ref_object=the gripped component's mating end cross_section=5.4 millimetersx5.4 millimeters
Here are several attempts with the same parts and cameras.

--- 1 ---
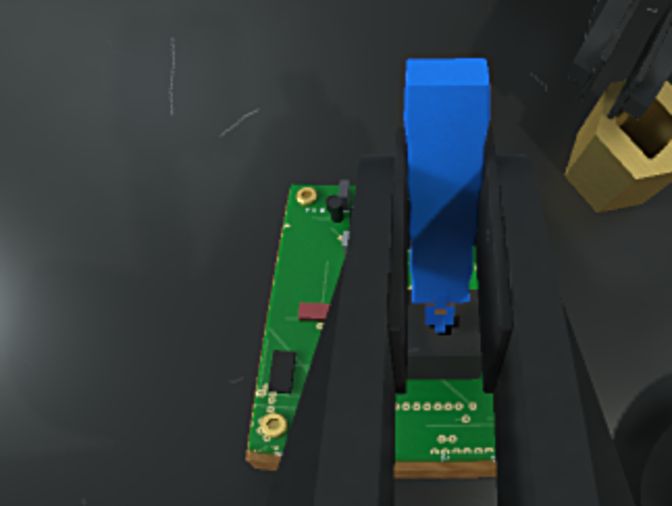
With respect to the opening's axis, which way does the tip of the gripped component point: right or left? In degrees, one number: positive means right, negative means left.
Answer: 0
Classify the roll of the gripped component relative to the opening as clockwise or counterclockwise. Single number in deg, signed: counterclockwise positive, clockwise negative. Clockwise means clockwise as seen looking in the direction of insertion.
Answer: 0
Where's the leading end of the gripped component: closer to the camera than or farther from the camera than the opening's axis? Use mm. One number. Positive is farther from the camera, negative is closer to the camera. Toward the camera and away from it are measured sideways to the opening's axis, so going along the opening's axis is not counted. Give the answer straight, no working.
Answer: -1.3

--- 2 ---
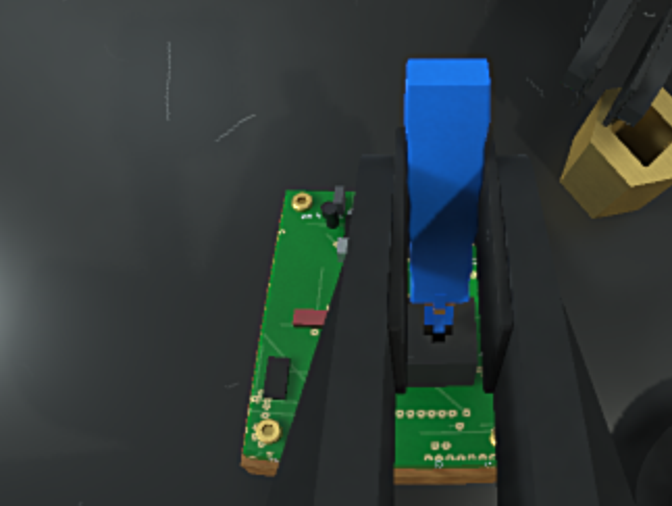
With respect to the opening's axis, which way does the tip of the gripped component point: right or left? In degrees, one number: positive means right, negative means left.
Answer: 0
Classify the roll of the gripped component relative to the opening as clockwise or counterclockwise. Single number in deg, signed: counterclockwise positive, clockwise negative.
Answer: 0
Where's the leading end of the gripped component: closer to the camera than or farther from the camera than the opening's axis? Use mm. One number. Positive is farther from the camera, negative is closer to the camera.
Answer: 0.0

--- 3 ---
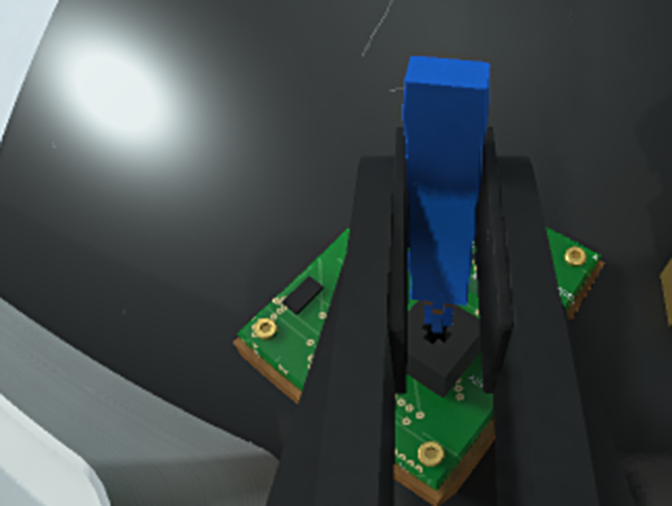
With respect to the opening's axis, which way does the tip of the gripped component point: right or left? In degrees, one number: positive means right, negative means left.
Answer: 0
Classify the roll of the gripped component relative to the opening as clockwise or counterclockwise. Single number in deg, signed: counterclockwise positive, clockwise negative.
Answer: 28
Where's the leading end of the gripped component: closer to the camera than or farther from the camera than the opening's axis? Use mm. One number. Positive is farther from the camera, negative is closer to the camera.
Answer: -1.9

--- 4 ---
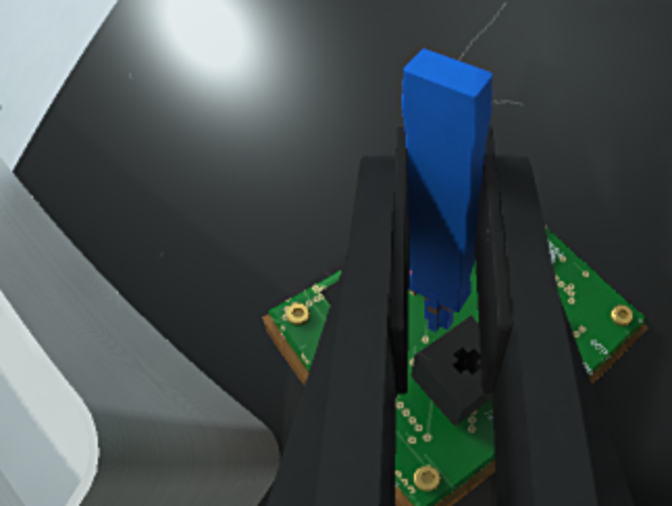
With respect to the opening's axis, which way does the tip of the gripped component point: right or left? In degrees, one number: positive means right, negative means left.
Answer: 5
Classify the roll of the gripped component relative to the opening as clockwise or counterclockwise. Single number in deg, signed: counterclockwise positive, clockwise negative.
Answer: 21
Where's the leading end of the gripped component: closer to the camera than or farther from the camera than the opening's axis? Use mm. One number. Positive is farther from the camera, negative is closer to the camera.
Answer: 3.0

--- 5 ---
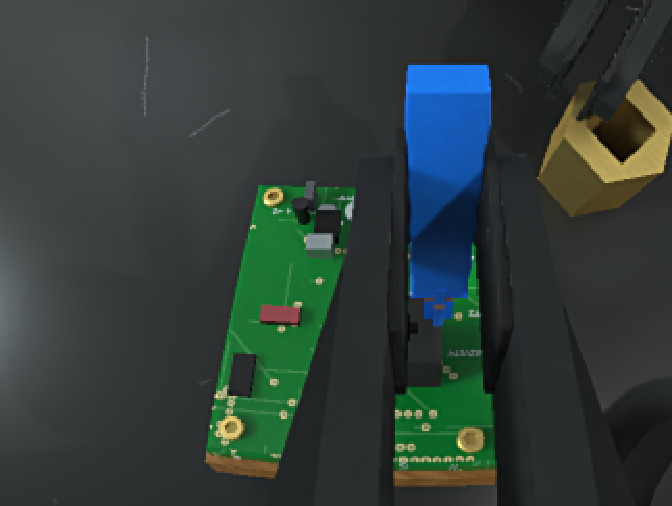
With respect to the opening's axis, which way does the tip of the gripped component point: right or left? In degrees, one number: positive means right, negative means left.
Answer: 0
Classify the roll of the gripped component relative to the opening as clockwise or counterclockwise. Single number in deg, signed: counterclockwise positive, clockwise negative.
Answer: 0
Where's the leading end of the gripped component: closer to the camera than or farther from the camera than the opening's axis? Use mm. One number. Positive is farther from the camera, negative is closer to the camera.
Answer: 2.5

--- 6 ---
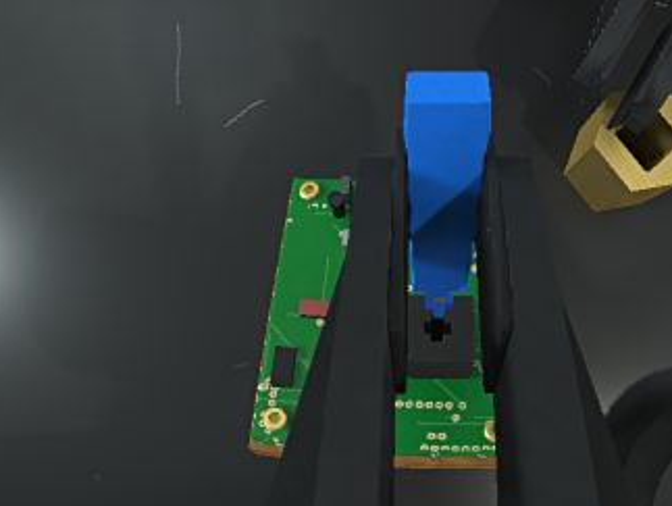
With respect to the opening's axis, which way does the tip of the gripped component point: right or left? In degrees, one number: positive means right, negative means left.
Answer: 0
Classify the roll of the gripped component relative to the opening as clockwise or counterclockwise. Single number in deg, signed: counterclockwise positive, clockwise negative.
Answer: 2
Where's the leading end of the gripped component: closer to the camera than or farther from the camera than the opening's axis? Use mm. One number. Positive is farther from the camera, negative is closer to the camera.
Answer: 1.8

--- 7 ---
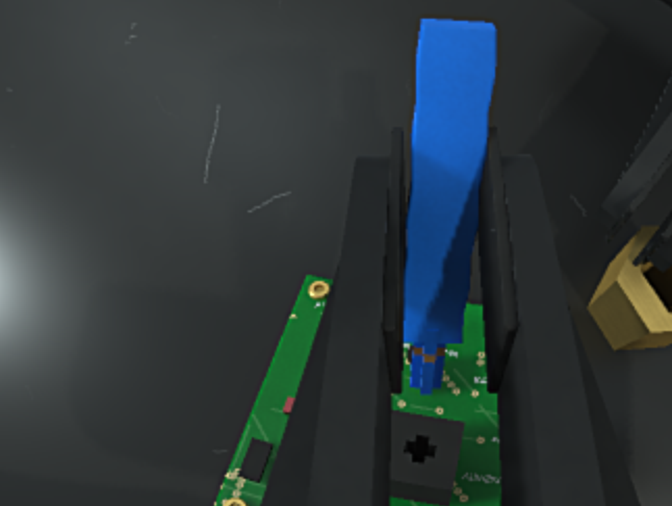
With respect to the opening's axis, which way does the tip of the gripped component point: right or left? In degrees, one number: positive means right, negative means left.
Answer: -2
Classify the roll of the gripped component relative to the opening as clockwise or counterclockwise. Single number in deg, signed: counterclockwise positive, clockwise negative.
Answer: 11
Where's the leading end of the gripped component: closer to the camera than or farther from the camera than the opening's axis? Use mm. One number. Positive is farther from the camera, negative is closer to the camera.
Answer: 5.7
